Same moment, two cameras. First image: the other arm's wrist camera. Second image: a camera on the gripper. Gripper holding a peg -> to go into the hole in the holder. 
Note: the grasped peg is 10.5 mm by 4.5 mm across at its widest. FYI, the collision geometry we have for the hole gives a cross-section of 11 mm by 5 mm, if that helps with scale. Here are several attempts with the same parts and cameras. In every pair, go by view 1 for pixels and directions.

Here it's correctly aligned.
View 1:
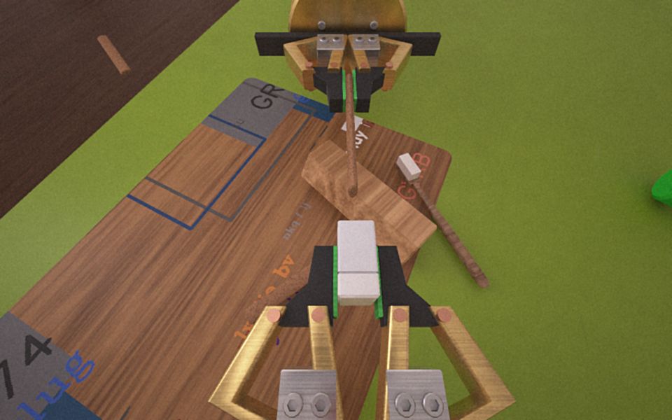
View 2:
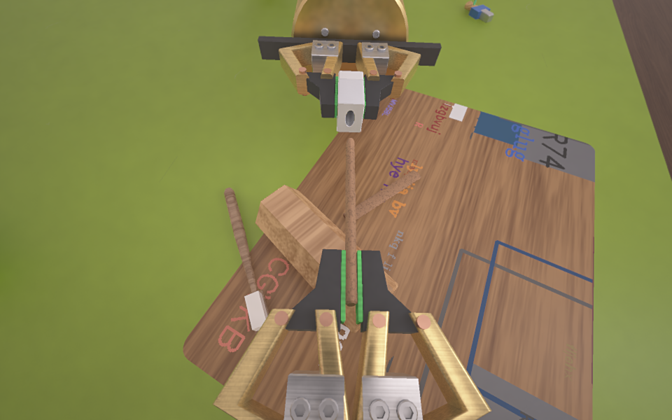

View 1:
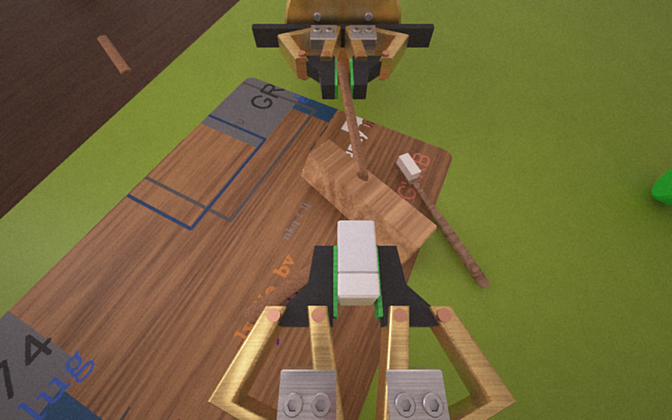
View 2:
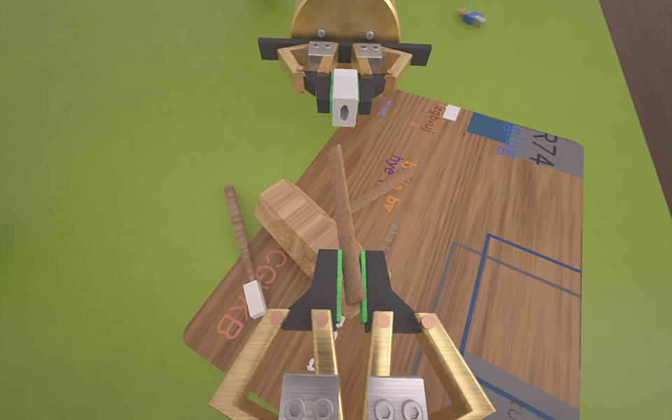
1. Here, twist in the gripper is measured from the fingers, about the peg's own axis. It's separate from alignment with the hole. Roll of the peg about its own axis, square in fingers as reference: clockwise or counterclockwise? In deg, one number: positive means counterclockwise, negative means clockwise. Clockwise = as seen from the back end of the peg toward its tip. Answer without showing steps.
-29
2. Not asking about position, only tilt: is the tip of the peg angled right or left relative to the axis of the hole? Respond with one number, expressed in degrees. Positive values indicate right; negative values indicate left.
7
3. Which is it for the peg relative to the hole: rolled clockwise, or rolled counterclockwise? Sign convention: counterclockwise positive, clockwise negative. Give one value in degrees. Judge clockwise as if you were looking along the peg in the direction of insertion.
-29
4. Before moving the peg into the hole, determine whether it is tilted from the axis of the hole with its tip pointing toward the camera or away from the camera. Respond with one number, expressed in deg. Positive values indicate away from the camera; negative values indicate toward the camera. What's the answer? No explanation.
4
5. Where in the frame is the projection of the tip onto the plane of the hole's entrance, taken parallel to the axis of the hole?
(366, 231)

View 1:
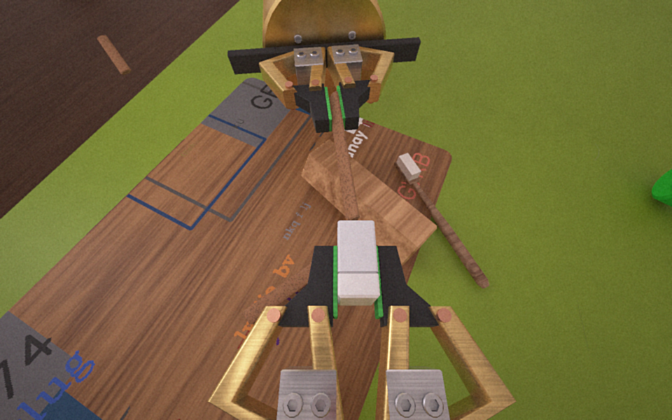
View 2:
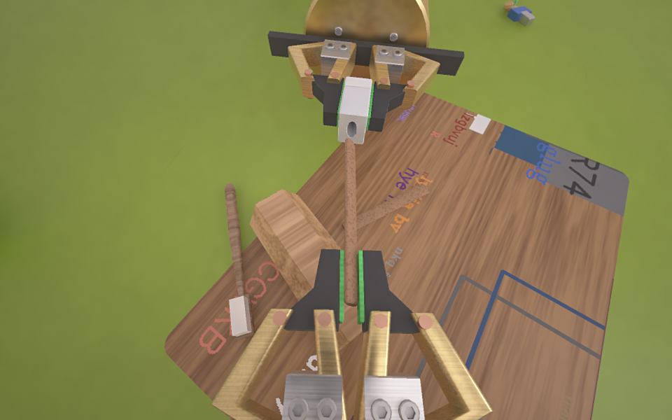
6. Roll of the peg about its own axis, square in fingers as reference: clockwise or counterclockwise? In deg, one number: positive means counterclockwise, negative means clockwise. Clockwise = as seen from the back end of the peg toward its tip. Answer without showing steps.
21
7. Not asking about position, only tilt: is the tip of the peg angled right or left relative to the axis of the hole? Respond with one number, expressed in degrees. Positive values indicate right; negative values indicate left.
7
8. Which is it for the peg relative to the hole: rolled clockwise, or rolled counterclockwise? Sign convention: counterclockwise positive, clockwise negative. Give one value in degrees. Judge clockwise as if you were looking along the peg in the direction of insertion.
21
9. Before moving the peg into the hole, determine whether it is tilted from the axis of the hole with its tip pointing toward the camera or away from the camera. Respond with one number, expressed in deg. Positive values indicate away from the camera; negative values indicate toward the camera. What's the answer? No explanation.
2
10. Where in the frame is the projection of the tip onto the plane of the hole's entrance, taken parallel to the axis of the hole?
(353, 234)

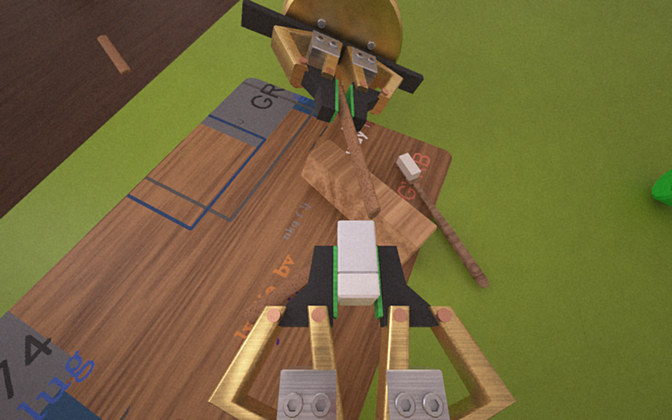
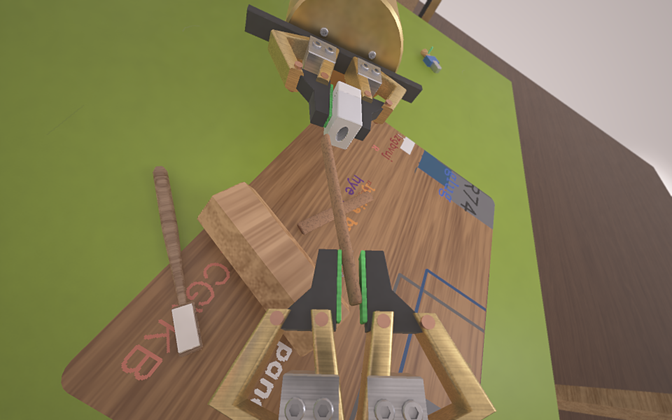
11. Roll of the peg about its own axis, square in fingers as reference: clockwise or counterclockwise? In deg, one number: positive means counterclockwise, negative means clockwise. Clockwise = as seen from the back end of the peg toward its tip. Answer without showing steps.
-9
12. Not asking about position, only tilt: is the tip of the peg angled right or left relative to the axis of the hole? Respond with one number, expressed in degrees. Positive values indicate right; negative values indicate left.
11
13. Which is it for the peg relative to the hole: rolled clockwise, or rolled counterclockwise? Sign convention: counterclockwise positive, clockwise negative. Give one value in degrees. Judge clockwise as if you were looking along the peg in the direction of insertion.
13
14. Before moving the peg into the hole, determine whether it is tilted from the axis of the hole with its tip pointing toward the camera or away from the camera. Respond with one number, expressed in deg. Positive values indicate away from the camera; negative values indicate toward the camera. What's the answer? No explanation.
2
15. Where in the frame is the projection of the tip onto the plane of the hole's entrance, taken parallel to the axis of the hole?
(376, 230)

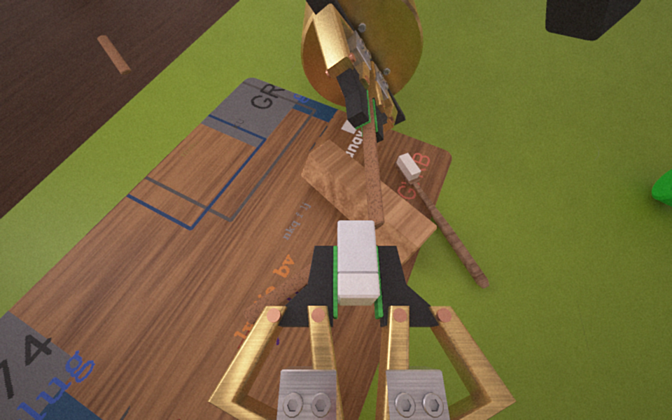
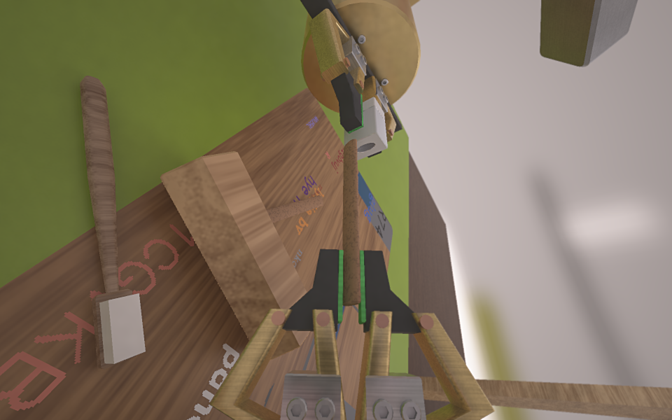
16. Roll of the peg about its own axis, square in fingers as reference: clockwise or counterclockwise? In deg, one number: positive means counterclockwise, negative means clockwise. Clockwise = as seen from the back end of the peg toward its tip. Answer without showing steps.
-30
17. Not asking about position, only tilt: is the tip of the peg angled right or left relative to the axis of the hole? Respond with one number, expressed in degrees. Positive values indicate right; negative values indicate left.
0
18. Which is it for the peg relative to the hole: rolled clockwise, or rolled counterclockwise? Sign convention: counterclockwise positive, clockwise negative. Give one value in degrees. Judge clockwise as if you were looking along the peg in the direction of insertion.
25
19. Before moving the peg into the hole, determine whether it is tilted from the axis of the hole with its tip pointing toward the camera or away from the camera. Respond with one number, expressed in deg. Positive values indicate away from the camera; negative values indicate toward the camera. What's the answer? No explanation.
0
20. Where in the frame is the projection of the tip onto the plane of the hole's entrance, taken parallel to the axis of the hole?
(377, 234)
